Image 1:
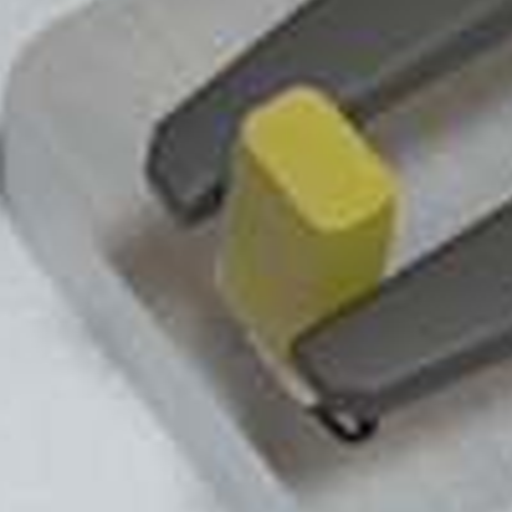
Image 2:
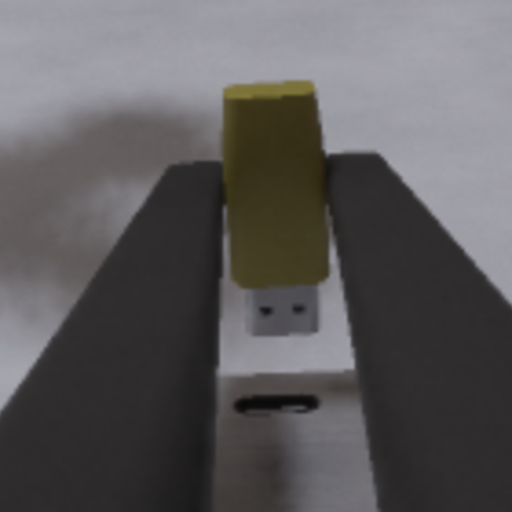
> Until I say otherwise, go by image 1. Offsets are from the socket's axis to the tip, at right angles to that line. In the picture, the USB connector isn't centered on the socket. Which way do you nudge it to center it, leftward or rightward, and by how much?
Rightward, 3 mm

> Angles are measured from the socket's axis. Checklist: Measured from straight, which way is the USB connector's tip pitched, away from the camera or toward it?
The tip is pitched 2.1° away from the camera.

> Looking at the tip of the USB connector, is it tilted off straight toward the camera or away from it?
Away

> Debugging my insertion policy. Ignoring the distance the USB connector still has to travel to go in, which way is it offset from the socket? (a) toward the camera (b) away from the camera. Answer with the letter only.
a
